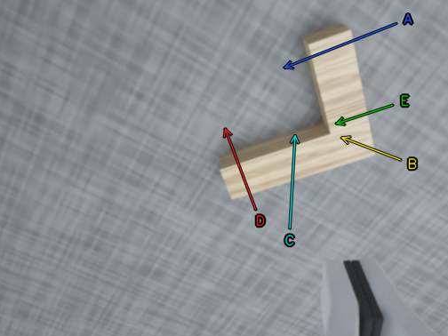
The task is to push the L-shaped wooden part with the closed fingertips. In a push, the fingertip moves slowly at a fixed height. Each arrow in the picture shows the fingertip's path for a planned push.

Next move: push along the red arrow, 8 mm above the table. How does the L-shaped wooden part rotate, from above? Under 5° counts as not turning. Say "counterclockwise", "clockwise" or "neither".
clockwise

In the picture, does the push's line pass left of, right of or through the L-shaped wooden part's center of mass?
Left of it

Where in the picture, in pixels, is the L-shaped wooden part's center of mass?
(309, 129)
